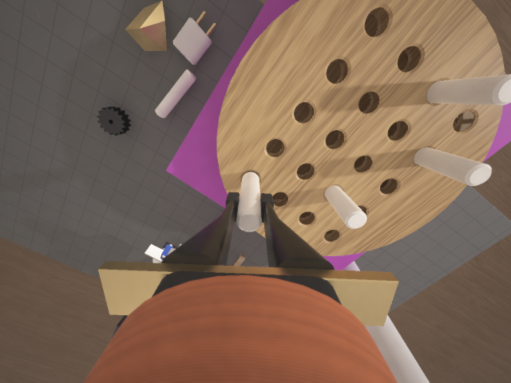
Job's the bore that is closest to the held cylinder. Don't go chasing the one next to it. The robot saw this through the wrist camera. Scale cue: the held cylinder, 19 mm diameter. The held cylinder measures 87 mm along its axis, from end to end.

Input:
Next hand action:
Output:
It's lined up and straight, so guide it straight in.
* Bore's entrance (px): x=250, y=179
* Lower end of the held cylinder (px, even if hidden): x=250, y=179
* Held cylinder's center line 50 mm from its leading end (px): x=249, y=199
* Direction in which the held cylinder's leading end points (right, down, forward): [0.03, -0.42, 0.91]
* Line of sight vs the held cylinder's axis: 22°
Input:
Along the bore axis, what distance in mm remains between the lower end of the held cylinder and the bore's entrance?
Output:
Hard to tell at this size: about 0 to 9 mm. A closer look would settle it.
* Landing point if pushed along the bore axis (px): x=250, y=179
